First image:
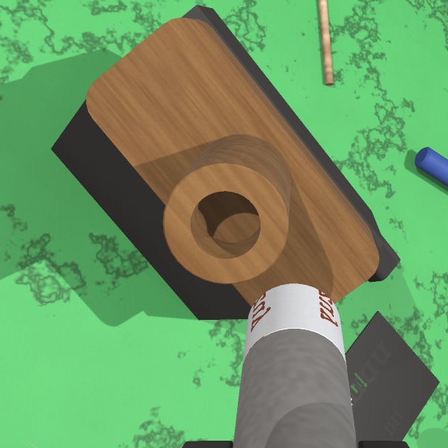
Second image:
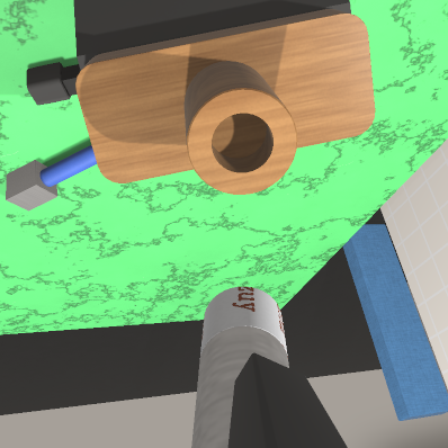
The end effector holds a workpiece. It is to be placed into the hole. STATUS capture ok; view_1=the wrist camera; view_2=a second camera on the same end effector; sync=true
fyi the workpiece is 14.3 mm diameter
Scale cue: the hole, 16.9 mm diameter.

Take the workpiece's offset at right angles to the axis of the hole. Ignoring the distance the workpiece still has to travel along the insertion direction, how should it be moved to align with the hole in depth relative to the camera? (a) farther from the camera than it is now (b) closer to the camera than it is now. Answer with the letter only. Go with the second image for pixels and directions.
b
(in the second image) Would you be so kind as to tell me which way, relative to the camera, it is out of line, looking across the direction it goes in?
Away from the camera
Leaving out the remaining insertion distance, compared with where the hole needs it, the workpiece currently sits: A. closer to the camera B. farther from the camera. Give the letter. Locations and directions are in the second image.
B
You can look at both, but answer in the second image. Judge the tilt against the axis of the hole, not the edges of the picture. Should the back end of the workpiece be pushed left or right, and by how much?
Right, 5°
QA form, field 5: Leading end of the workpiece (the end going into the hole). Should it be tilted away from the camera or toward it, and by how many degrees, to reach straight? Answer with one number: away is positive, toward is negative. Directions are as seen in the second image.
-4°
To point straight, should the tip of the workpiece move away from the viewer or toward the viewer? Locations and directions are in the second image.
toward
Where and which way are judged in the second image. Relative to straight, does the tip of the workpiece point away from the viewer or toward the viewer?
away
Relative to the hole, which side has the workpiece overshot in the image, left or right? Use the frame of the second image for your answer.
Left
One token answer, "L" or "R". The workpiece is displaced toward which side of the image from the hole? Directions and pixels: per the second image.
L
